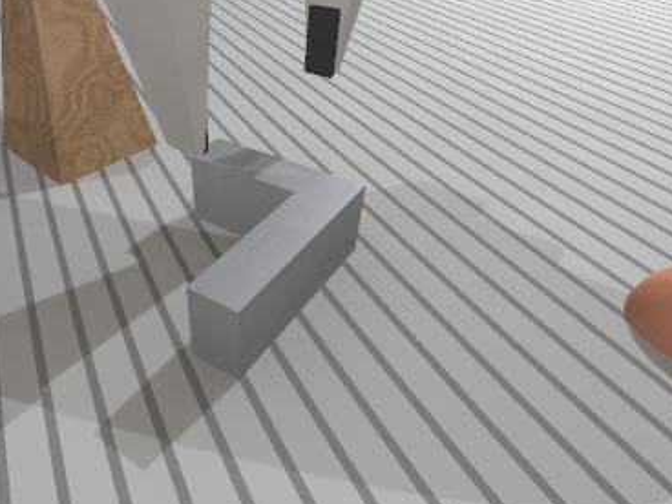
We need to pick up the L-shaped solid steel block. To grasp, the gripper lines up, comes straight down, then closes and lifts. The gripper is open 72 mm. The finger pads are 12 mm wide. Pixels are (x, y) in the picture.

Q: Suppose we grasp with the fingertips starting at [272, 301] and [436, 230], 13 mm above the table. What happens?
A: A finger hits the L-shaped solid steel block on the way in.
